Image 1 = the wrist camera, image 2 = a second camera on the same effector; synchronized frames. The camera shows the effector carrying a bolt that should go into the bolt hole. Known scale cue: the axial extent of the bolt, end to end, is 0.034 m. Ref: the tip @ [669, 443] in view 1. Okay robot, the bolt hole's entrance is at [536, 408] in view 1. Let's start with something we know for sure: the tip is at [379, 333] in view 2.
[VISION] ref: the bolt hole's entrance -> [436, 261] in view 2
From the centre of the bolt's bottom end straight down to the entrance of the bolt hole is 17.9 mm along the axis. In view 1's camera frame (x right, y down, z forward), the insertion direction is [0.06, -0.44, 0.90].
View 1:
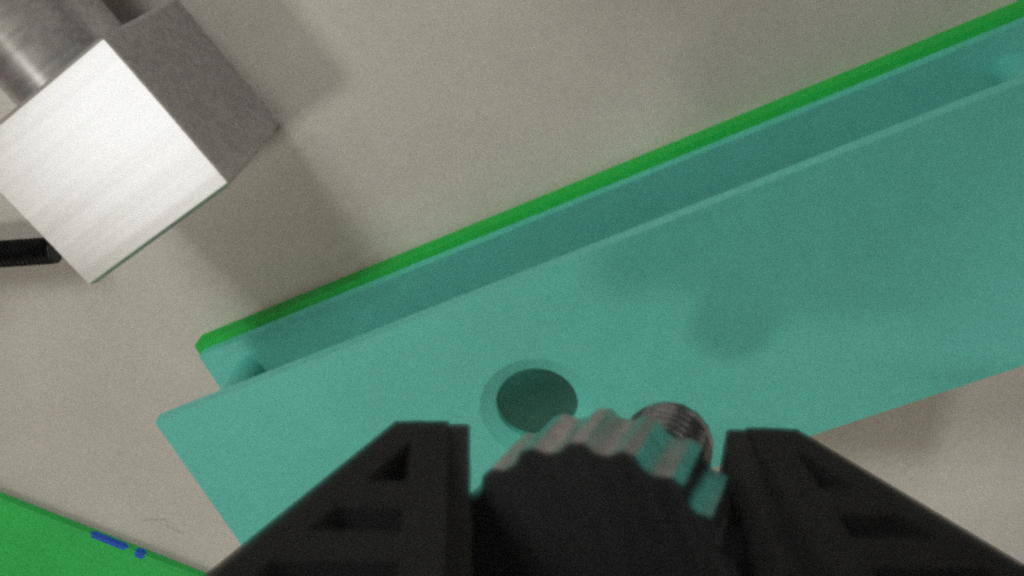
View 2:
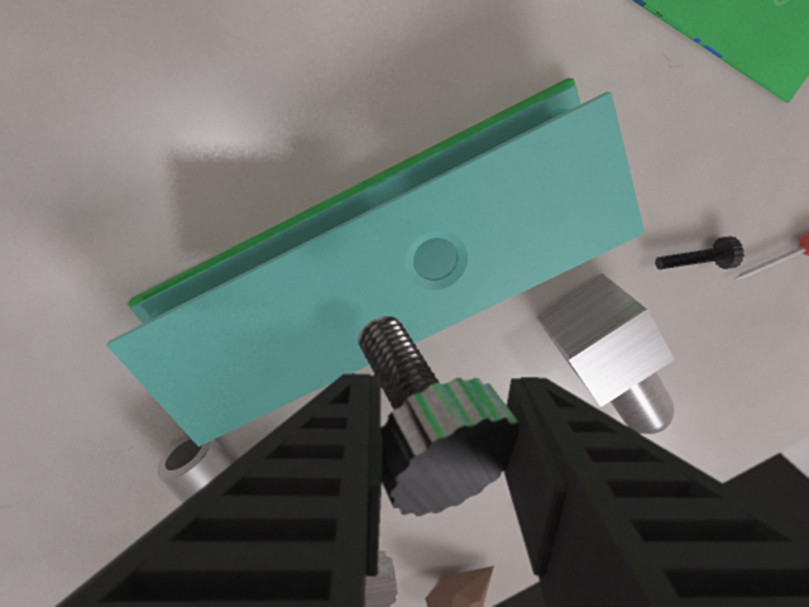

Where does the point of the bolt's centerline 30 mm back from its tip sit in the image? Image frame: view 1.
[599, 566]

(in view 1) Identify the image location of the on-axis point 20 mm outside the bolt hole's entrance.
[528, 506]

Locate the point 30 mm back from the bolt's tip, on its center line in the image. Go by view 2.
[449, 451]

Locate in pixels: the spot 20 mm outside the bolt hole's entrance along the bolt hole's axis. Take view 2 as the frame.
[457, 299]

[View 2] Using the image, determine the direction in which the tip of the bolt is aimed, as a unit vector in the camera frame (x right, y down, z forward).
[-0.41, -0.60, 0.68]

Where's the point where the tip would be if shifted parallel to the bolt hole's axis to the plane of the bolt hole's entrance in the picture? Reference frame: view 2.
[371, 295]

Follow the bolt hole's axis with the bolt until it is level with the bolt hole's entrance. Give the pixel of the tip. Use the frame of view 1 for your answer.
[659, 360]

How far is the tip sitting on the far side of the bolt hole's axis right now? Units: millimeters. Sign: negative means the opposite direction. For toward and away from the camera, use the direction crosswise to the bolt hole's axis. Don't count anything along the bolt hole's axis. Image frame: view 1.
-7

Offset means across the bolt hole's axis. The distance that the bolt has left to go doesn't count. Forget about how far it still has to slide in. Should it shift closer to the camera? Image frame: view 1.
No

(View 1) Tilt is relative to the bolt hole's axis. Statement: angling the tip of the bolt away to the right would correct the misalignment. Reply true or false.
false

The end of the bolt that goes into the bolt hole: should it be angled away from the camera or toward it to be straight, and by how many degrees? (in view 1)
Toward the camera, 14°

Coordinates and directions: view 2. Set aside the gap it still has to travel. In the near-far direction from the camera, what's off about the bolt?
It's too far from the camera.

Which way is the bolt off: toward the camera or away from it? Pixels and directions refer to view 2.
Away from the camera, 2 mm.

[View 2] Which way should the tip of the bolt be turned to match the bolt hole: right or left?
Right

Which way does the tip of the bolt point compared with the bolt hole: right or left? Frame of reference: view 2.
Left

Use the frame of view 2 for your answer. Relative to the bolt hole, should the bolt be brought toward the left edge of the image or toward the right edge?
It should be brought toward the right edge.

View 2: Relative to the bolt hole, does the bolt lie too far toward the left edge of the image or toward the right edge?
It lies too far toward the left edge.
